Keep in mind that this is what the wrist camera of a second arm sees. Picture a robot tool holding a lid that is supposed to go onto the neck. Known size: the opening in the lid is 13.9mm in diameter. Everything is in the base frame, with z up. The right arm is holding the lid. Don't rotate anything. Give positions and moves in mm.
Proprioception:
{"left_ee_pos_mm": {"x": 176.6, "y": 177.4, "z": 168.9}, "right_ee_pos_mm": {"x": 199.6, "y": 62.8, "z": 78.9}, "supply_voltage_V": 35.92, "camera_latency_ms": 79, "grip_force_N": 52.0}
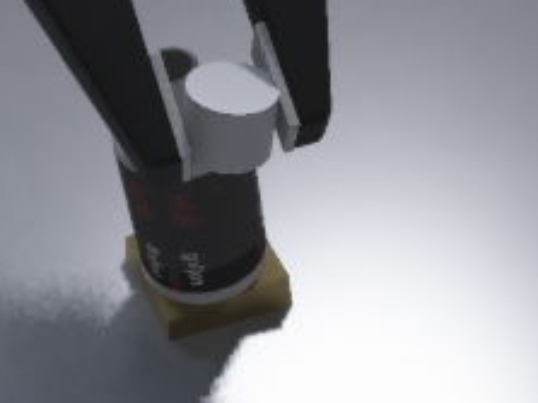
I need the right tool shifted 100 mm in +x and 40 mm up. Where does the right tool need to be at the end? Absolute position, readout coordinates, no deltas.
{"x": 299.6, "y": 62.8, "z": 118.9}

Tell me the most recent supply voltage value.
35.92 V
